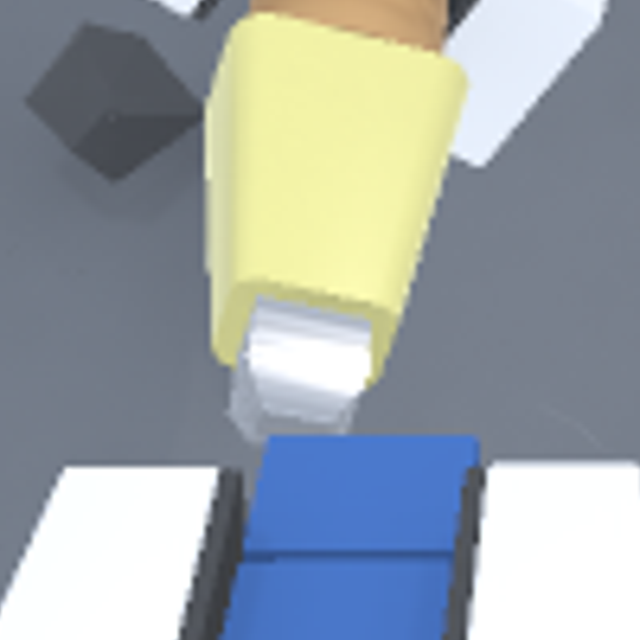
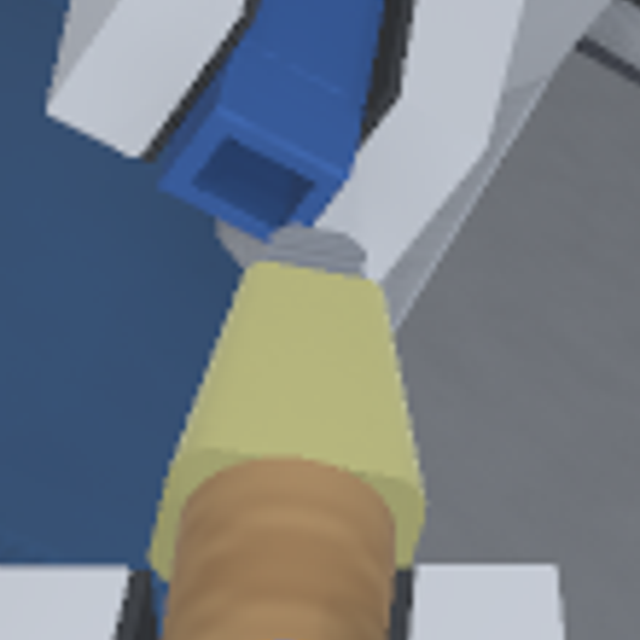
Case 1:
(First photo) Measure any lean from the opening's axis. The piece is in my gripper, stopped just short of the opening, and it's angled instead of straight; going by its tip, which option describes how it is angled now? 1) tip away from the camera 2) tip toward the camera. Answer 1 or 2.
1
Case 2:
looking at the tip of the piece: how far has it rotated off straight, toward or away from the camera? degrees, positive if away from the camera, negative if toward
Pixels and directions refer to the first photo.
+3°
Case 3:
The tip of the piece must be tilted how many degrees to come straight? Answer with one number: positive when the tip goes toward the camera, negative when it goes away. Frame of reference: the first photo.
+3°
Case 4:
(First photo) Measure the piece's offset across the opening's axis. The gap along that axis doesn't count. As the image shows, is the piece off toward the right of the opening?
No
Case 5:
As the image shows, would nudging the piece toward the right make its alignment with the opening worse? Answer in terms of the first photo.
No
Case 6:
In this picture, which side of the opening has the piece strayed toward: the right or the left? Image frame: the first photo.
It has strayed toward the left.
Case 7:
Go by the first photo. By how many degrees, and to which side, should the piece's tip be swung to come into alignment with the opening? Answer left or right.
3 degrees, left
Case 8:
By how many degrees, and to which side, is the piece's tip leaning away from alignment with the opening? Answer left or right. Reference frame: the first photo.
3 degrees, right
